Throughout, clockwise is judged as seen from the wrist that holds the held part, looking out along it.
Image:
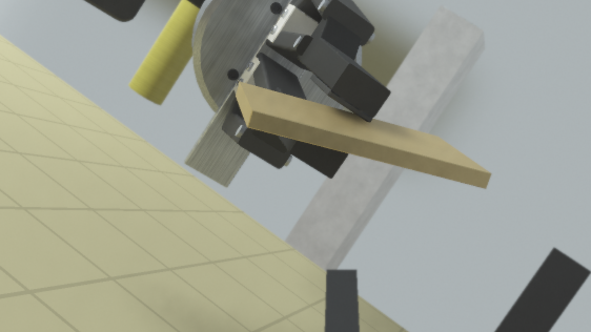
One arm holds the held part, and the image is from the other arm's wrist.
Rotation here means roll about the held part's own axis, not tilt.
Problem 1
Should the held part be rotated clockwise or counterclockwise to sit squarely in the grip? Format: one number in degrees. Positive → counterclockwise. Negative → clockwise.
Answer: +17
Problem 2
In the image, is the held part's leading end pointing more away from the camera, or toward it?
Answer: Toward
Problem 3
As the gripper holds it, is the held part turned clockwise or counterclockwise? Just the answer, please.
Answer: Clockwise
